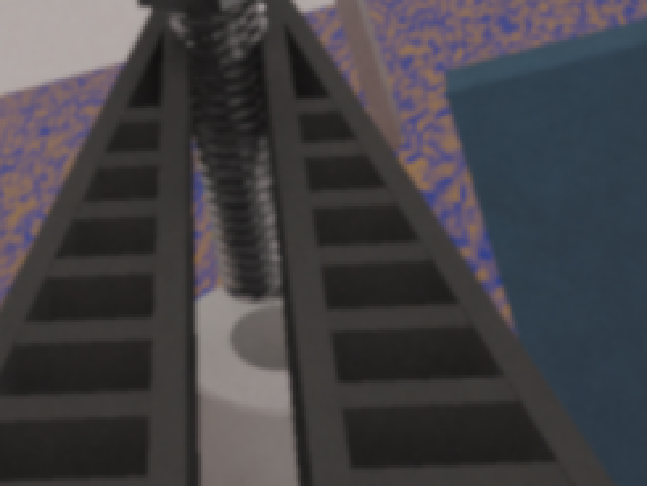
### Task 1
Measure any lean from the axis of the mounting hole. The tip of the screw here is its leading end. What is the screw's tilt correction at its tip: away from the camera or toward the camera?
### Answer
The tip needs 2° away from the camera.
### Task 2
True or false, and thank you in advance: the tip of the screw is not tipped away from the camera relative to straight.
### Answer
True
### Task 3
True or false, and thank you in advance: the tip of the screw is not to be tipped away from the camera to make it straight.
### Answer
False
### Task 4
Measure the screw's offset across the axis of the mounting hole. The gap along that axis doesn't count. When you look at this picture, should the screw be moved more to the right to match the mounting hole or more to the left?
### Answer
right
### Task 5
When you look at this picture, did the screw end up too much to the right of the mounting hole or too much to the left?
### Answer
left
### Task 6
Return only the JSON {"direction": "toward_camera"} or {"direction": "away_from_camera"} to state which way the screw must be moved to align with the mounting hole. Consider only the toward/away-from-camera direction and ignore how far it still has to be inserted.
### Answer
{"direction": "toward_camera"}
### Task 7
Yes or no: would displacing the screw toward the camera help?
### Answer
Yes
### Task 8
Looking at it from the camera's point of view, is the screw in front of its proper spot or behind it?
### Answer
behind
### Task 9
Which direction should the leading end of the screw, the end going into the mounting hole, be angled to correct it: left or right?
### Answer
left
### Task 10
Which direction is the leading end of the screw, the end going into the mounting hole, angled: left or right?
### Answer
right
